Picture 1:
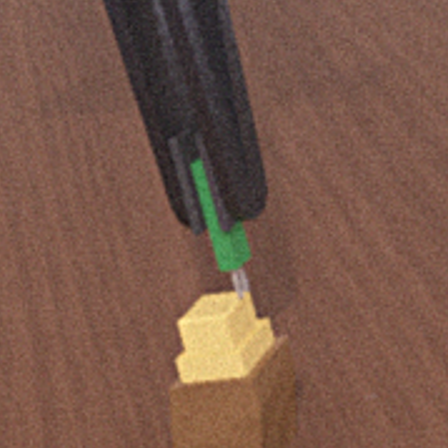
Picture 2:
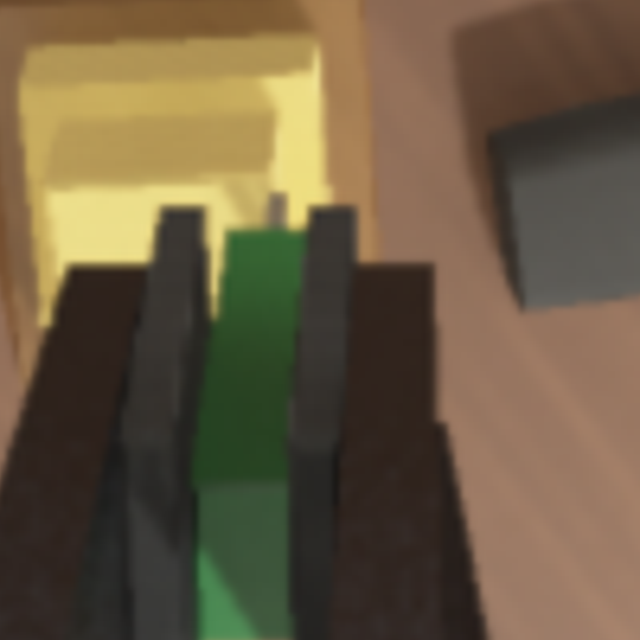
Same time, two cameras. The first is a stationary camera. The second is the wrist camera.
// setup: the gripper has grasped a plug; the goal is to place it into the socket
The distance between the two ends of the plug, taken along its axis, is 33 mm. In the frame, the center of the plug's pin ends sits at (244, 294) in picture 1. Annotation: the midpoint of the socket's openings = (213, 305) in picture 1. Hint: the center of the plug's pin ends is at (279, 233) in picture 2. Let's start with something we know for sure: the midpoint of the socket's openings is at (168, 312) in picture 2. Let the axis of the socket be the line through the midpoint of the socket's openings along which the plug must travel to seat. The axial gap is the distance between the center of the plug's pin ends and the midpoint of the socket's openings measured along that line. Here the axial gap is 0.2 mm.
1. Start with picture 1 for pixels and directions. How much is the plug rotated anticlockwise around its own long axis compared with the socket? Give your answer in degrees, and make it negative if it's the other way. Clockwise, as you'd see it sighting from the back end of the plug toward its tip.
-3
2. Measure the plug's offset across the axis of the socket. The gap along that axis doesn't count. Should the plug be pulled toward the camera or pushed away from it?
pulled
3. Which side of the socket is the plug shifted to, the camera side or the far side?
The far side, 1.3 mm.
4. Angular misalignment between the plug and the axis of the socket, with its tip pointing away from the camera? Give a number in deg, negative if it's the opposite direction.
0
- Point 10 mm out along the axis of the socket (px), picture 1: (202, 264)
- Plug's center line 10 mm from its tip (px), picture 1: (233, 253)
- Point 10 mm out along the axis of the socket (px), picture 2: (154, 404)
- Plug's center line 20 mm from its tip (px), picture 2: (259, 419)
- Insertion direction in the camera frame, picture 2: [0.00, -0.39, 0.92]
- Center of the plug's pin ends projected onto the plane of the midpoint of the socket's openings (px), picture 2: (279, 231)
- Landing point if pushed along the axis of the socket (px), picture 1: (244, 295)
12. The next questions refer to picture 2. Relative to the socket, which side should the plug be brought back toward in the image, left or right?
Left
